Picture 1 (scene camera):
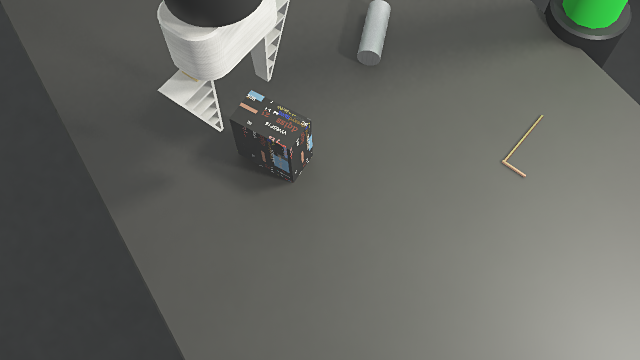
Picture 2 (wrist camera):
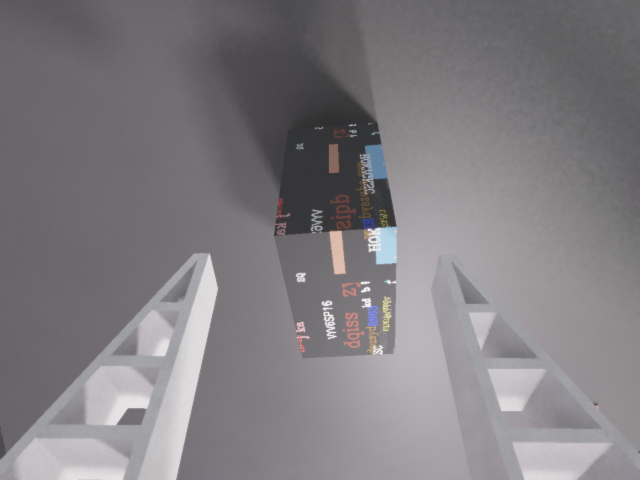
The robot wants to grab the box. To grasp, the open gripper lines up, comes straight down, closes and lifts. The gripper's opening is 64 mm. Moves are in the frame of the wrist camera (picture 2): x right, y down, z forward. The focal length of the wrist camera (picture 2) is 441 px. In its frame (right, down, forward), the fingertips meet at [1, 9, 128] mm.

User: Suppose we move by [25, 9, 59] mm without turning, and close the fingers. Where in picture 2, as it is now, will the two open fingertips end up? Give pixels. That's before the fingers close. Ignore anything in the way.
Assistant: [306, 283] and [457, 283]

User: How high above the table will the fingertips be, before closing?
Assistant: 42 mm

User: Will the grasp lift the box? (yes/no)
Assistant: no
